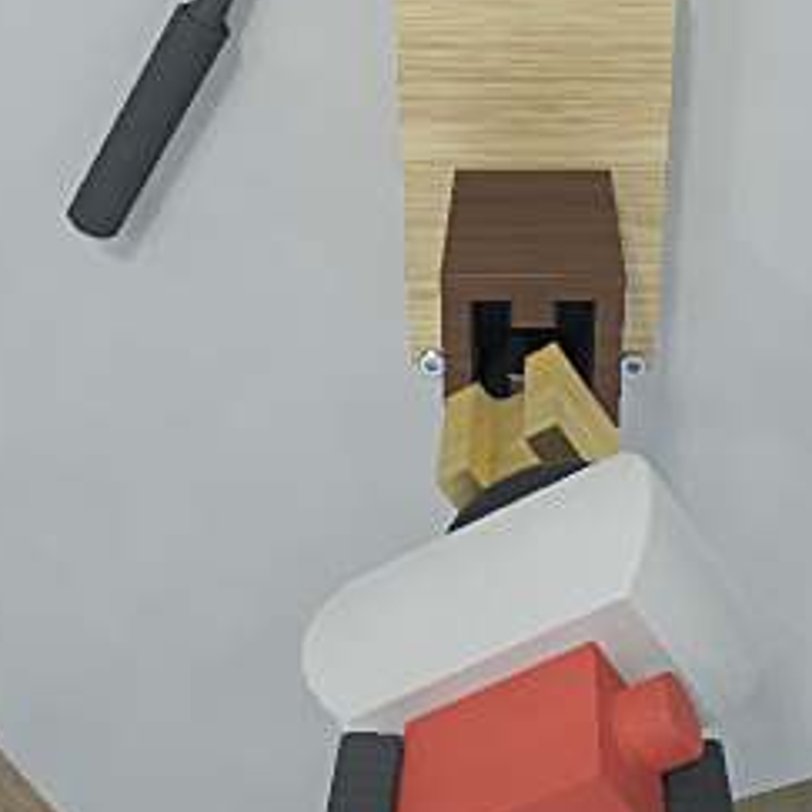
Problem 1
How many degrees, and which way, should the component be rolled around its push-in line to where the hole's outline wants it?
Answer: 32° clockwise.

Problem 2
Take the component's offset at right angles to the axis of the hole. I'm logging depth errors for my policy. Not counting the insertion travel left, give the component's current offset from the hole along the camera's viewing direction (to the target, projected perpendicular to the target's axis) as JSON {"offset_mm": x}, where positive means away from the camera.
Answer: {"offset_mm": -4.7}

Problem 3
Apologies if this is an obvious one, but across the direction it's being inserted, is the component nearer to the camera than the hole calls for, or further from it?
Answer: nearer

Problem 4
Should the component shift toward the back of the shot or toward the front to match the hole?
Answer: Toward the back
